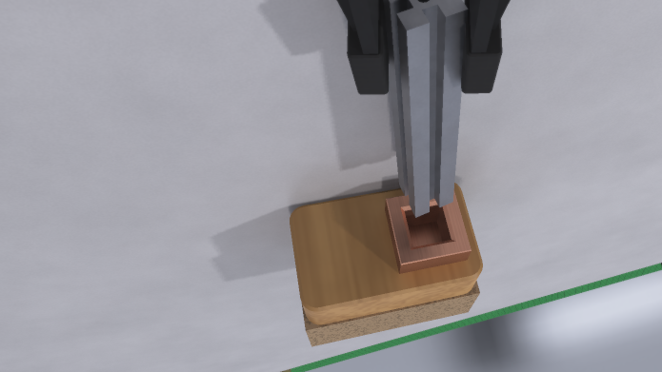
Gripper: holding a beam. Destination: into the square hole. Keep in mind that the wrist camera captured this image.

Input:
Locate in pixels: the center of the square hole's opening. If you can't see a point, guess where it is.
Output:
[428, 223]
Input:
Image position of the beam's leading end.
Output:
[425, 193]
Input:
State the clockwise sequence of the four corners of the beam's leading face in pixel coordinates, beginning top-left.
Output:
[399, 184], [435, 169], [453, 201], [415, 217]
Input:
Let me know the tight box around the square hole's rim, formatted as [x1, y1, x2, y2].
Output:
[404, 202, 451, 246]
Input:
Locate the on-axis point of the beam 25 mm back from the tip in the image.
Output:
[425, 159]
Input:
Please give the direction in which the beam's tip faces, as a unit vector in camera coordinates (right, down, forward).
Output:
[0.02, 0.51, 0.86]
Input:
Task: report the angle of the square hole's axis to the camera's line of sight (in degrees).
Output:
22.4
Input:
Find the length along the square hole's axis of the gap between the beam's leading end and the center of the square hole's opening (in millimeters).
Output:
22.5
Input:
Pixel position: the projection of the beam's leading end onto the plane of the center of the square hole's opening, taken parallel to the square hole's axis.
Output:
[420, 216]
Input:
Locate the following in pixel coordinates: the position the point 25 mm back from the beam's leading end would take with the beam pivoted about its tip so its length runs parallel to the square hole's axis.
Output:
[432, 161]
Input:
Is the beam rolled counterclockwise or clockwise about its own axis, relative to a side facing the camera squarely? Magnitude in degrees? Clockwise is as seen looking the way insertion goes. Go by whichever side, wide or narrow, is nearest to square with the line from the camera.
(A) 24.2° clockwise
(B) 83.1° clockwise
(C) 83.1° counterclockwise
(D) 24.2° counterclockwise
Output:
D
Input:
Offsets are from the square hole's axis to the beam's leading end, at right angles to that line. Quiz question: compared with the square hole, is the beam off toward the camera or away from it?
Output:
Away from it
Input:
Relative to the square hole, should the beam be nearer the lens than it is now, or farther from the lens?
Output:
Nearer
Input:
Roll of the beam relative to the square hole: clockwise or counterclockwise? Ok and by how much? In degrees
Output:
11.1° counterclockwise
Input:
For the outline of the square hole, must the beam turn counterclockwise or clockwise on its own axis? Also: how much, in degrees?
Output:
11.1° clockwise
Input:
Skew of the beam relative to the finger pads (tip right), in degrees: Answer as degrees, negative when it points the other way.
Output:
0.0
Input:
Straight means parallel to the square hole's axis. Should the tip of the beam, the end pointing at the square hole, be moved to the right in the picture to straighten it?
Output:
No
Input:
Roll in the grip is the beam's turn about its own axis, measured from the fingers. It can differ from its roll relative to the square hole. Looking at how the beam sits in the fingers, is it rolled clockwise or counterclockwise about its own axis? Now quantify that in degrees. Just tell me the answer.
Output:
24.2° counterclockwise
